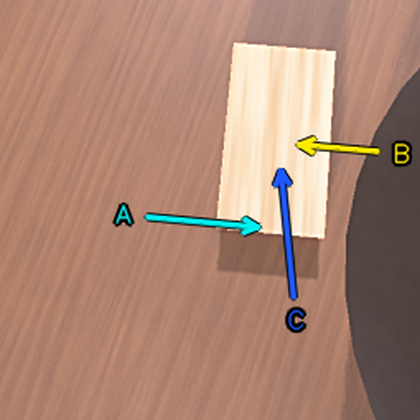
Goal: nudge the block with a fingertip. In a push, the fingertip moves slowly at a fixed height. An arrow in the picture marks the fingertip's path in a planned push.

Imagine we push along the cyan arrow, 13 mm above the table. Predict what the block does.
It slides, and turns counterclockwise by about 25° (seen from above).
